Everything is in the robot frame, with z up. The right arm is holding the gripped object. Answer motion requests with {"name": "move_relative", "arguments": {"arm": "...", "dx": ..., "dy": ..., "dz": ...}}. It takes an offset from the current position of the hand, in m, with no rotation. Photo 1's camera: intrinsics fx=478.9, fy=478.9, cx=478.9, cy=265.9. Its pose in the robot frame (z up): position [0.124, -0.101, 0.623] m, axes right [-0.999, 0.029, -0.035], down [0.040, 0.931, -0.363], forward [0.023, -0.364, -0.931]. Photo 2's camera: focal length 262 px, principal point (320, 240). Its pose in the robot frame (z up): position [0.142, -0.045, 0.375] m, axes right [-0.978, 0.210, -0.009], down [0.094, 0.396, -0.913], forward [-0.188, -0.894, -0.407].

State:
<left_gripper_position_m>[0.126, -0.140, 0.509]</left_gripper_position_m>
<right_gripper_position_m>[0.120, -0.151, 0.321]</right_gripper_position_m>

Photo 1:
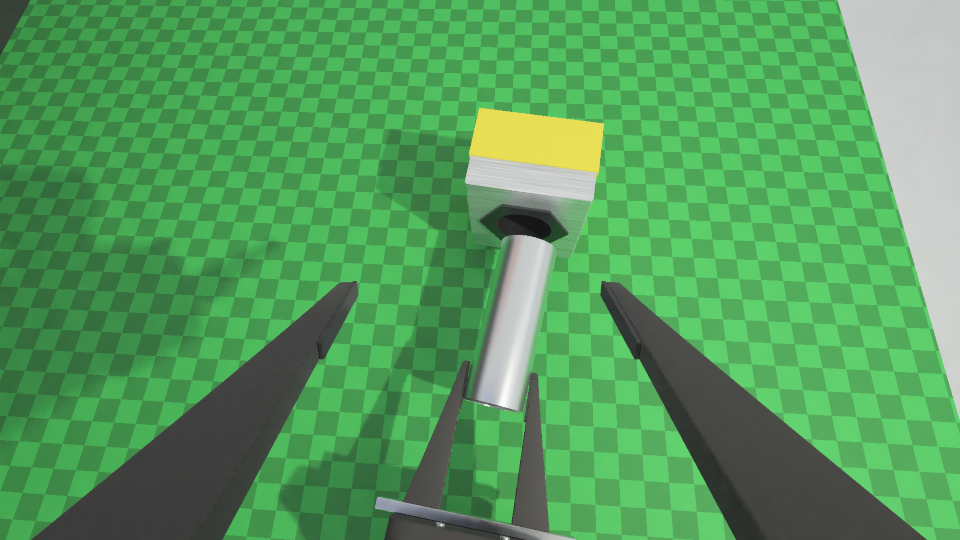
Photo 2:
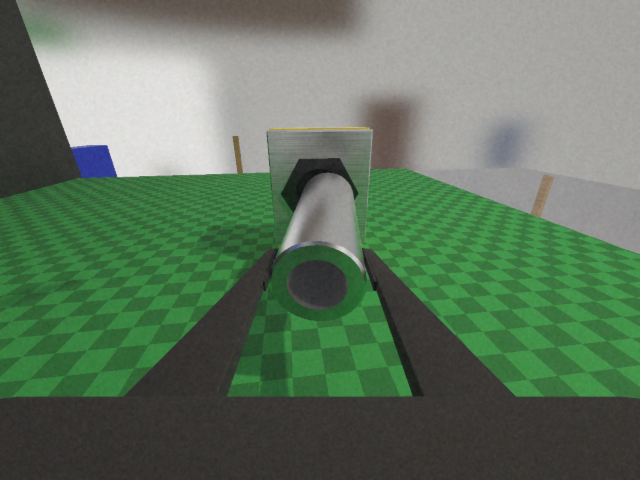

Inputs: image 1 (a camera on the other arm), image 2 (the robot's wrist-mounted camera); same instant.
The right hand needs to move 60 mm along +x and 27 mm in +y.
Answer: {"name": "move_relative", "arguments": {"arm": "right", "dx": 0.060, "dy": 0.027, "dz": 0.000}}
